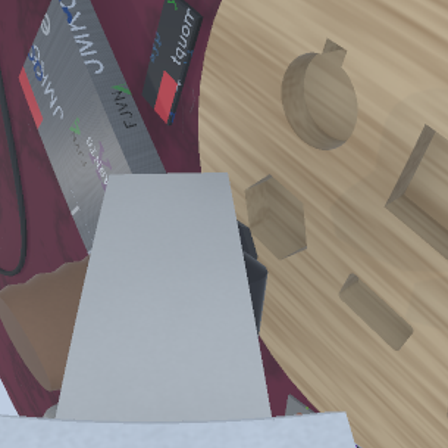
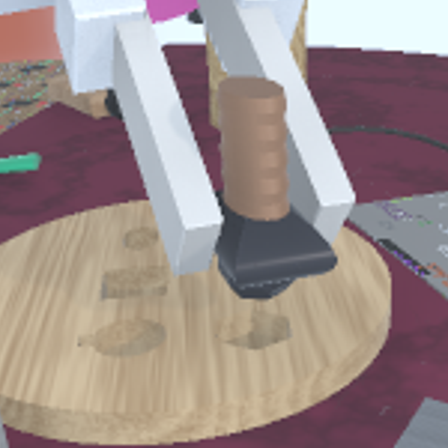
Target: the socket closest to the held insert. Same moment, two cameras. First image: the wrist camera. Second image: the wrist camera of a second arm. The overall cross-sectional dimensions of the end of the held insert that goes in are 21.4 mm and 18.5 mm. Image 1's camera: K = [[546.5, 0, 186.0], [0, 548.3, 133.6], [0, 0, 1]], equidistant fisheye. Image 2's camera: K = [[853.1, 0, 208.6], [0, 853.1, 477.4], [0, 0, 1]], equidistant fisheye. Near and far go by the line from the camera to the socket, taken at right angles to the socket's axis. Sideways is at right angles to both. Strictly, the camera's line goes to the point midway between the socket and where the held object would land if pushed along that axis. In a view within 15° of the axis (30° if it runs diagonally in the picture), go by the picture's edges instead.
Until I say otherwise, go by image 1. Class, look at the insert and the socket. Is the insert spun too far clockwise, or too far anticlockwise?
anticlockwise
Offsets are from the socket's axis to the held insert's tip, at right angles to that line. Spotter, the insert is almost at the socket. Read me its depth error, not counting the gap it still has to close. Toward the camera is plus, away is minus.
-2 mm
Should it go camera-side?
Yes.
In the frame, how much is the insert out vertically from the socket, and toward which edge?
1 mm, toward the bottom edge
